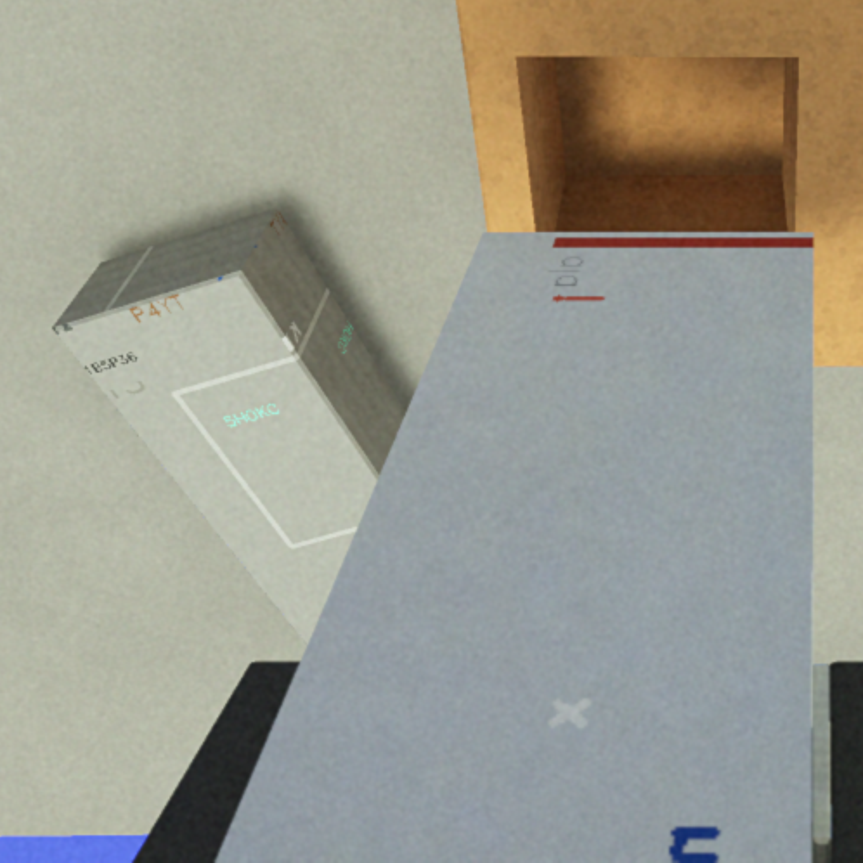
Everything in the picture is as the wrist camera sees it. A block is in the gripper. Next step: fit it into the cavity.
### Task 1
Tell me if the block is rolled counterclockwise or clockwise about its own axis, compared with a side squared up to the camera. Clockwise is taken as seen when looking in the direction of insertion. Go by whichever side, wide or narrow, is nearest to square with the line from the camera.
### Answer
Counterclockwise

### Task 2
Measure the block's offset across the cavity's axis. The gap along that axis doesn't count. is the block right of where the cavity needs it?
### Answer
yes

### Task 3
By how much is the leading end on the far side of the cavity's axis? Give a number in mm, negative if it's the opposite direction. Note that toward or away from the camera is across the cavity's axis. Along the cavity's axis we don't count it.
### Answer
-0.5

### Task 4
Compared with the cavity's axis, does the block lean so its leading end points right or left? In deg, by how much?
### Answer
Right, 4°

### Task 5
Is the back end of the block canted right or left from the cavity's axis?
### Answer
Left

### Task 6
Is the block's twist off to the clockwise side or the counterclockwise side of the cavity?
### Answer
counterclockwise

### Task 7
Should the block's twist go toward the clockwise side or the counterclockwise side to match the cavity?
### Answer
clockwise

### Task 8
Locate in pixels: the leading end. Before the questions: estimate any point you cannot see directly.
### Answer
[660, 363]

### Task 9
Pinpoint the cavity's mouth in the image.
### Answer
[663, 182]

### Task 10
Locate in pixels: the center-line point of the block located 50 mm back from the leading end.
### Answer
[597, 734]

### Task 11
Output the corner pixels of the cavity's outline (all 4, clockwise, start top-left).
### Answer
[515, 56], [799, 57], [793, 292], [542, 294]

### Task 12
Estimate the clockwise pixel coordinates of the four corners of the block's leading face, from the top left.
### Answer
[489, 234], [808, 234], [809, 475], [531, 475]

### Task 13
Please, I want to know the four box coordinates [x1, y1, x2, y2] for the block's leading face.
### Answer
[489, 234, 809, 475]

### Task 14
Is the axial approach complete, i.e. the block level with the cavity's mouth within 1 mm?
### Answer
No

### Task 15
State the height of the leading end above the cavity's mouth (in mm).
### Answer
43.5 mm

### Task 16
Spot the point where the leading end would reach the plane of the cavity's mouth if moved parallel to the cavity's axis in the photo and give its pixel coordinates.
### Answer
[670, 179]
